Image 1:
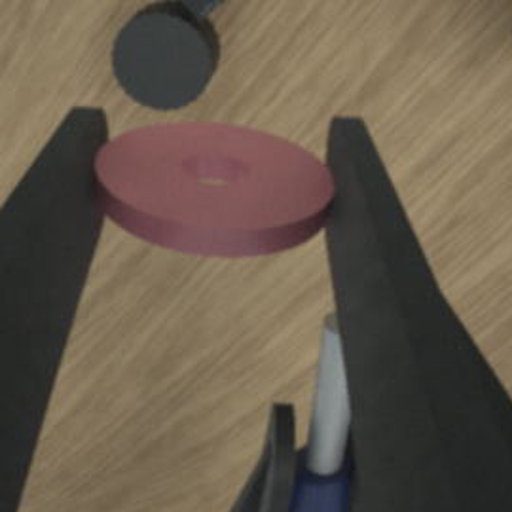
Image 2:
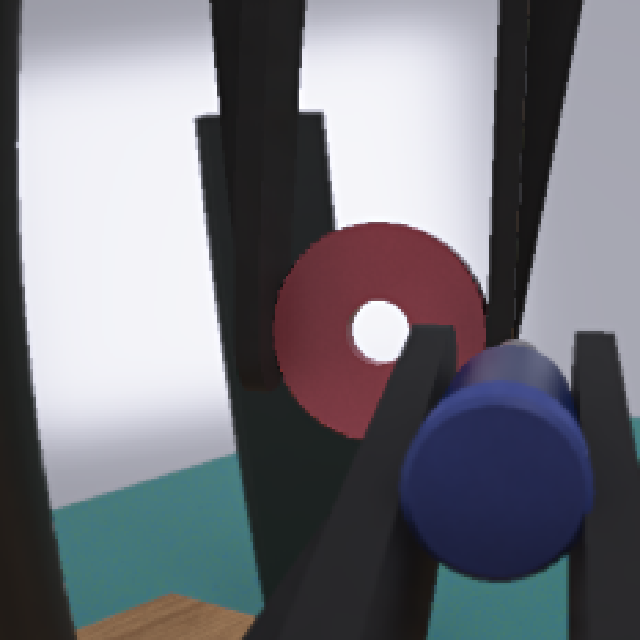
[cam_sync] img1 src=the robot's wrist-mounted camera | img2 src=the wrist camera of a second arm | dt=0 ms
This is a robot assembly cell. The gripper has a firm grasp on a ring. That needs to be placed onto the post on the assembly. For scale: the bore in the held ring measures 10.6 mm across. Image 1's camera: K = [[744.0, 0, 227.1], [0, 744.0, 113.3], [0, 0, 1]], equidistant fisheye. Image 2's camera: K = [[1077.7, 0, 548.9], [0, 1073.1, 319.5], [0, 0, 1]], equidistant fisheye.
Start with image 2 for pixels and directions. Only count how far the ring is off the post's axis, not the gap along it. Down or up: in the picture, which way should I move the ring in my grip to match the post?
down
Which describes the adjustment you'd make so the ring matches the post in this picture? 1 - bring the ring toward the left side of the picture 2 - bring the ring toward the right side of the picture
2
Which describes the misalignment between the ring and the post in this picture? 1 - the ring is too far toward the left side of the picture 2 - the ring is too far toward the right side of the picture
1
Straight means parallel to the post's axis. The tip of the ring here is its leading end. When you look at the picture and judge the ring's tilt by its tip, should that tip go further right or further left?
The tip should go further right.
